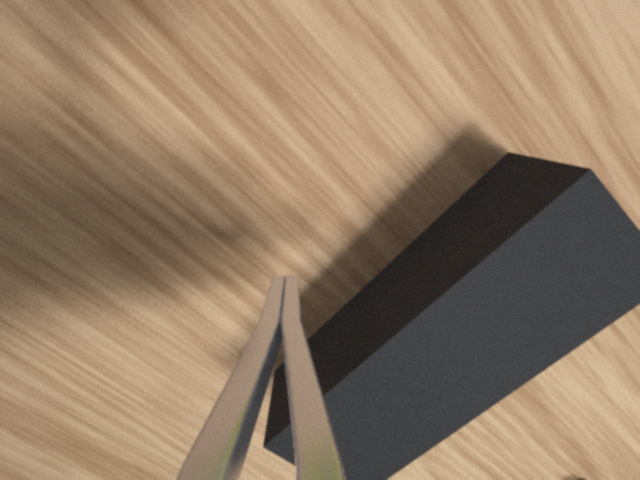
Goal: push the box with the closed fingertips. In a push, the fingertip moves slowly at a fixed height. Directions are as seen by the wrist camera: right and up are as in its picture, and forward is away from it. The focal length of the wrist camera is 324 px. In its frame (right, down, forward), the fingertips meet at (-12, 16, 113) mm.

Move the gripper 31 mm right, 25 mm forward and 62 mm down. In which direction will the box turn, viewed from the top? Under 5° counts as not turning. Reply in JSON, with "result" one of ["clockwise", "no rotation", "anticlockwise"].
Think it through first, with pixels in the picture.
The push goes from (285, 286) to (365, 423).
In the picture, it goes mostly down.
The center of mass is at (428, 335). Projected to the push's height, it's at (437, 353).
The push's line passes left of the center of mass.
Pushing down, left of the center of mass, turns it counterclockwise.
Answer: {"result": "anticlockwise"}

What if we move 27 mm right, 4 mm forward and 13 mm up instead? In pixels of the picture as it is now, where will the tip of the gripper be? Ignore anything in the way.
(361, 249)

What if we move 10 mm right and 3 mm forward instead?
(316, 285)
